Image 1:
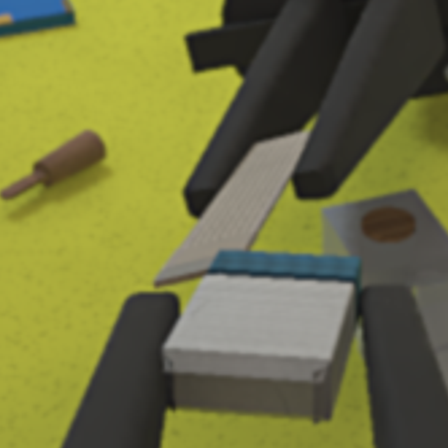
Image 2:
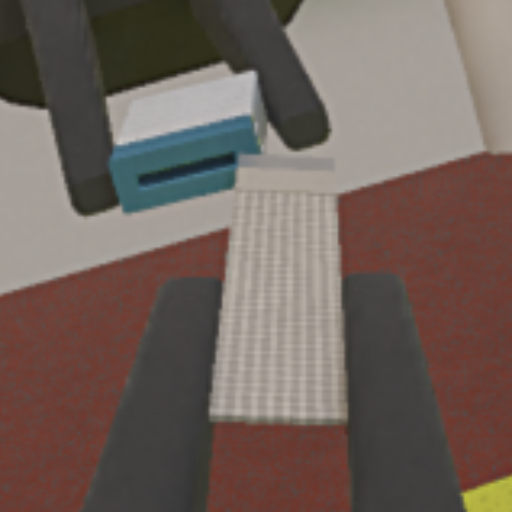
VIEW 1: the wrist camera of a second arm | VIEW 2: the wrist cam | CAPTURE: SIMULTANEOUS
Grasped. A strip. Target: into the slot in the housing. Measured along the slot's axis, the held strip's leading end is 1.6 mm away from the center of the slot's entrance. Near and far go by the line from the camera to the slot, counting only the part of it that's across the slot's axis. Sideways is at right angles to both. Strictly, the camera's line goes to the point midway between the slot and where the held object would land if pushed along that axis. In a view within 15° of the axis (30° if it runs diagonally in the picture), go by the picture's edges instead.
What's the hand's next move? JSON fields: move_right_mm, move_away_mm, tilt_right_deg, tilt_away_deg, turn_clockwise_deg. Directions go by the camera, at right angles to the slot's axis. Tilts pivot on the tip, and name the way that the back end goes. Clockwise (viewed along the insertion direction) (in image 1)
{"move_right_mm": 10.2, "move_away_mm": -5.9, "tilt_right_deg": -2, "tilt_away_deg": -1, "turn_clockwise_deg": -17}
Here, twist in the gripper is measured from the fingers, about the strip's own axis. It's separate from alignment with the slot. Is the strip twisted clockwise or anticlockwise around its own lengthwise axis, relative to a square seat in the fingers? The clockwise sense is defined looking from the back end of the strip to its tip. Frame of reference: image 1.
clockwise
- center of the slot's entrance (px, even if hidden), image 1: (289, 280)
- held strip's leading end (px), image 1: (195, 275)
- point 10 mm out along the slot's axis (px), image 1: (304, 243)
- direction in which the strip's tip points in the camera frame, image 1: [-0.14, 0.23, -0.96]
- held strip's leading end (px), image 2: (286, 159)
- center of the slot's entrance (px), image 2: (186, 171)
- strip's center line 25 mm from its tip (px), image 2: (283, 258)
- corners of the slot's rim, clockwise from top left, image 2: (136, 177), (232, 153), (236, 165), (140, 188)
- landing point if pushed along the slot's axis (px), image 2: (286, 154)
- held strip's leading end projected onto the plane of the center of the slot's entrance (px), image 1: (191, 281)
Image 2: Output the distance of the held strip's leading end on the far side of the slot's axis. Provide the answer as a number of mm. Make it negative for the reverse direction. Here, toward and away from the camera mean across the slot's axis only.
-3
